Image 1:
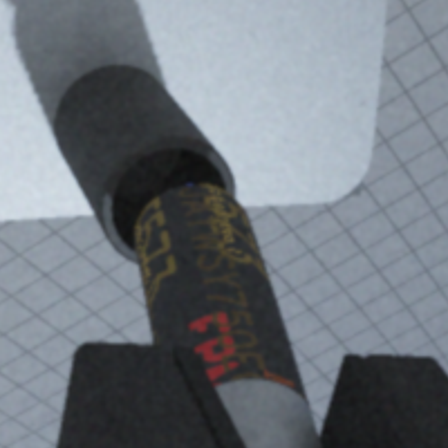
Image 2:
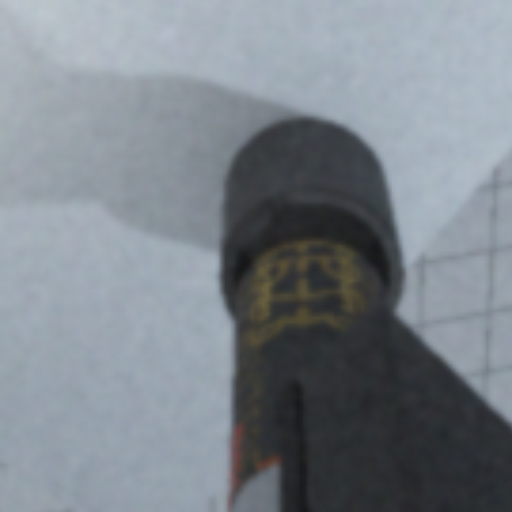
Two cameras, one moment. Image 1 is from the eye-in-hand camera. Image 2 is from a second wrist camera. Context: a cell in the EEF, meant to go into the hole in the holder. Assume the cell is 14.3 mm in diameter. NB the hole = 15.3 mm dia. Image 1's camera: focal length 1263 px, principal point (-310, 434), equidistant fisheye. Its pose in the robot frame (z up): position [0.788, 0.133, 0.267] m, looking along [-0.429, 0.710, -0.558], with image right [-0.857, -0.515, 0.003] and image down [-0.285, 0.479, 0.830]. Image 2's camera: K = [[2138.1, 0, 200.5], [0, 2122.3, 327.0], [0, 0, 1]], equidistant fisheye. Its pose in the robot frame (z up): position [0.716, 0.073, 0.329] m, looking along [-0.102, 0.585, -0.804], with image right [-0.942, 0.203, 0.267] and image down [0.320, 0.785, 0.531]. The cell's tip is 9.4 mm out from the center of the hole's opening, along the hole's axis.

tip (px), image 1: (192, 235)
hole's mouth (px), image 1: (170, 205)
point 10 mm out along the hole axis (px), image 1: (193, 240)
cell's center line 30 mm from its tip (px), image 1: (234, 398)
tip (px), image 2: (311, 306)
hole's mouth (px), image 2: (312, 277)
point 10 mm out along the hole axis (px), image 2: (314, 311)
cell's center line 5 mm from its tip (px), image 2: (312, 333)
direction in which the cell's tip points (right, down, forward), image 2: [0.03, -0.50, 0.86]
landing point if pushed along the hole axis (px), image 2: (309, 274)
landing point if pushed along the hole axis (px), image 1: (170, 201)
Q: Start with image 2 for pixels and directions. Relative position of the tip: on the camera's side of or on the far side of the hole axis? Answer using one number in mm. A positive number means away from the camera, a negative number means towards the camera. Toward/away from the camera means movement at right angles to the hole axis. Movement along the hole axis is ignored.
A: -0.3
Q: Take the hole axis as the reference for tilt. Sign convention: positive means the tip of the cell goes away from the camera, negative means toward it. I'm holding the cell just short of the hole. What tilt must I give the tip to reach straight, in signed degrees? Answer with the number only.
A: 10
